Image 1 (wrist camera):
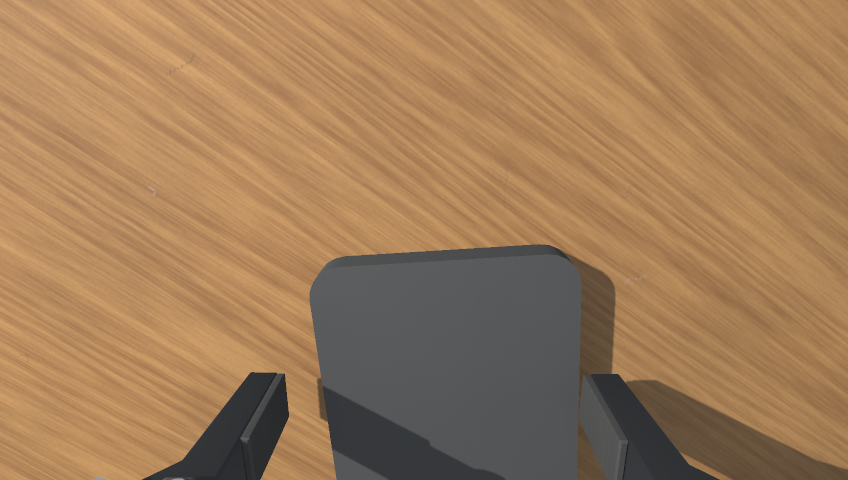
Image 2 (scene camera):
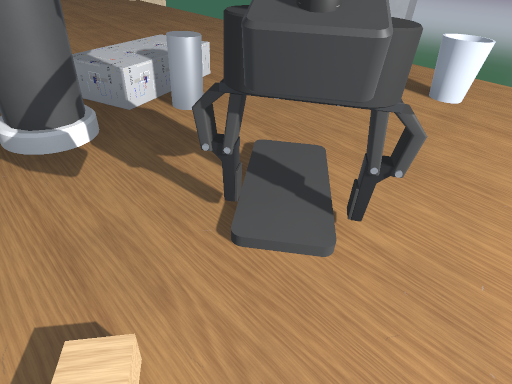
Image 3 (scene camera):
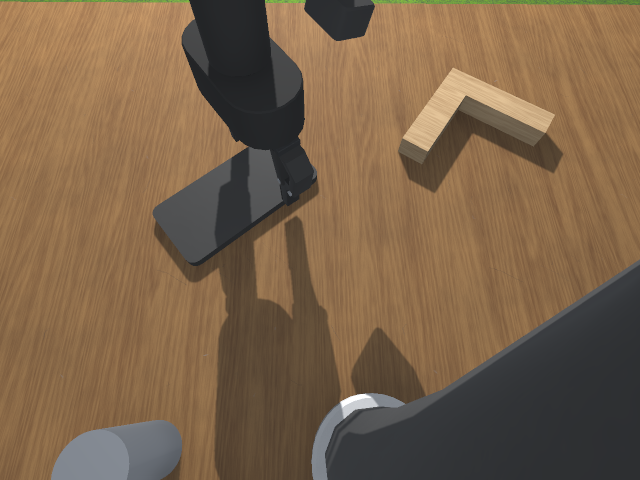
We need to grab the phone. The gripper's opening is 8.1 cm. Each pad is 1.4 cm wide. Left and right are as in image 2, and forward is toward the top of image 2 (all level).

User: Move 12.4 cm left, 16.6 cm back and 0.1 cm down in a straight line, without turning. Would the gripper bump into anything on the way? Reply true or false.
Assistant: true
